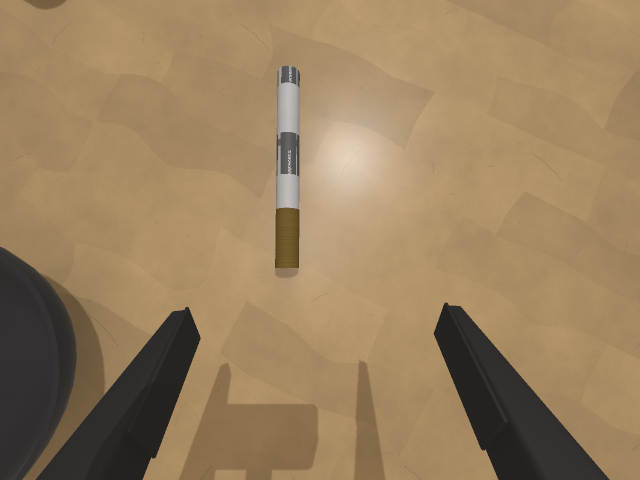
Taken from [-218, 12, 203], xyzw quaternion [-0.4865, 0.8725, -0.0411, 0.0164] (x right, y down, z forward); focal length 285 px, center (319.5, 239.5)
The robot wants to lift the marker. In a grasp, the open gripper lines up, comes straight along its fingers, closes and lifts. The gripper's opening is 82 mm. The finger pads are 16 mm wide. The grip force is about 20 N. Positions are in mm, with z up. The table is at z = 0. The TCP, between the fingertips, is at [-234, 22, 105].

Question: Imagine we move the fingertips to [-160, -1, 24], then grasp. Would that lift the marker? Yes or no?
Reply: No

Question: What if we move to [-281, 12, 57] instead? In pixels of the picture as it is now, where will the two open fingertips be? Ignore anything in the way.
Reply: [300, 377] and [466, 374]

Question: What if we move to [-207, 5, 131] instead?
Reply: [157, 217] and [477, 212]

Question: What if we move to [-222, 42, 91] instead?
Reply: [147, 316] and [362, 312]

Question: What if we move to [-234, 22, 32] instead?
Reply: [247, 298] and [386, 295]
